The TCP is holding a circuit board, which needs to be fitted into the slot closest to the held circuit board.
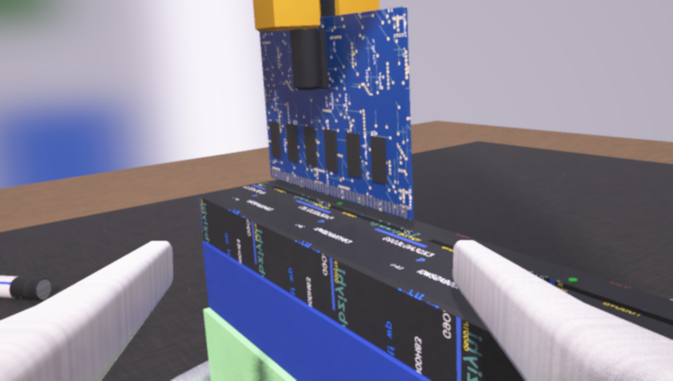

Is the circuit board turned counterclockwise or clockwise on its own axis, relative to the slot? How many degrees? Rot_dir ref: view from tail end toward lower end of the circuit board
0°
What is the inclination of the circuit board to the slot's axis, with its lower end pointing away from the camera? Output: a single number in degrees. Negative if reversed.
0
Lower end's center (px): (330, 195)
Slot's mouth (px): (330, 206)
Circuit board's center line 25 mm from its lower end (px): (326, 126)
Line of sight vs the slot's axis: 76°
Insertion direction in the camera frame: [0.05, 0.97, 0.23]
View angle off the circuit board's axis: 77°
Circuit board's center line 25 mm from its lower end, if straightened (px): (326, 126)
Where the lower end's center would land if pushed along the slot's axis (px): (331, 206)
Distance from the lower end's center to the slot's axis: 0.3 mm
